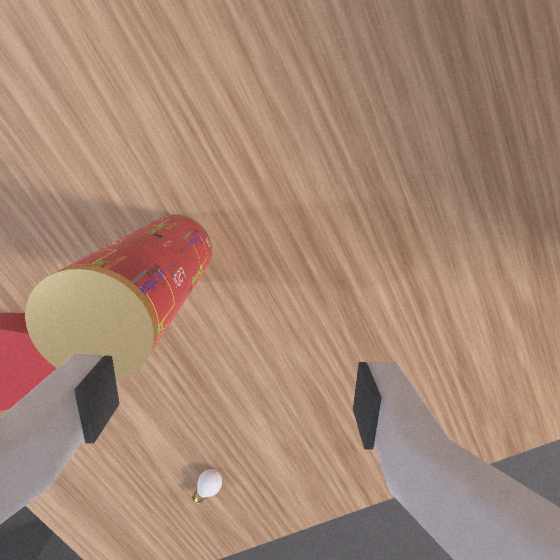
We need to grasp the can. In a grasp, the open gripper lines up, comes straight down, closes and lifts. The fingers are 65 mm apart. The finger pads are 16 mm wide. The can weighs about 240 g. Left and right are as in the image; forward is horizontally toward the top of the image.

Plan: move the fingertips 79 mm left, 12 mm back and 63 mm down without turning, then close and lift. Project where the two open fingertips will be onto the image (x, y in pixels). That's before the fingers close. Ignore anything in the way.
(9, 317) and (152, 320)

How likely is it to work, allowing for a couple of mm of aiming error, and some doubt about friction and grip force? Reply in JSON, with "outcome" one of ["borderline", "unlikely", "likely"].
{"outcome": "unlikely"}
